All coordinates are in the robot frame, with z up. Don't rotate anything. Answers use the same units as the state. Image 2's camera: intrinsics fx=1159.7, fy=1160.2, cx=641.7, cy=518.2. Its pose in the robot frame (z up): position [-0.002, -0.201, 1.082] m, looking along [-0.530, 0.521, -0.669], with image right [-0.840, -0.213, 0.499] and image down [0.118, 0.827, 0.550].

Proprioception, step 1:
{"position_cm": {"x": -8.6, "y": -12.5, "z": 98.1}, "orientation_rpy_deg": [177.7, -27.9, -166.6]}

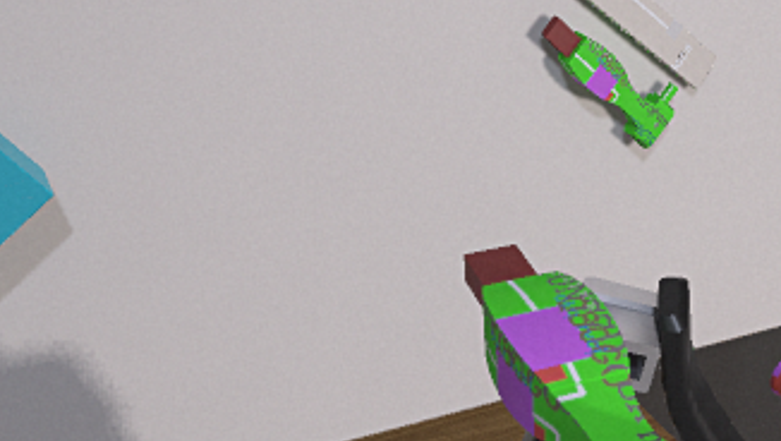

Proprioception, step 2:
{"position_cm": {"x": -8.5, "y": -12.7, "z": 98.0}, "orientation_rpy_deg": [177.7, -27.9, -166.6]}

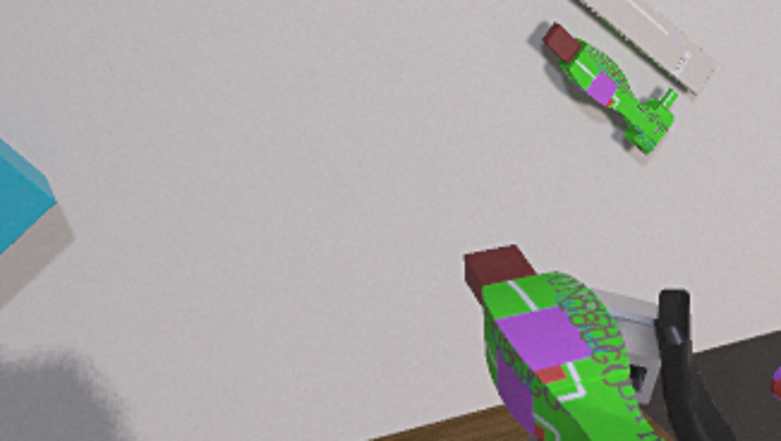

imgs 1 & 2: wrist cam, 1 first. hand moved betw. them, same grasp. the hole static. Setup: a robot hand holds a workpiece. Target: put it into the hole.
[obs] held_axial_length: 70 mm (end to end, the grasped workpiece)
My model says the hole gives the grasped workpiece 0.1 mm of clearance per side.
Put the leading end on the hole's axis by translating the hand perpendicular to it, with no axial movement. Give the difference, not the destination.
{"x": -2.4, "y": 2.2, "z": 1.2}

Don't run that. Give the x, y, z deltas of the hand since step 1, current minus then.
{"x": 0.1, "y": -0.2, "z": -0.1}

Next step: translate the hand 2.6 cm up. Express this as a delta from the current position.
{"x": 0.0, "y": 0.0, "z": 2.6}
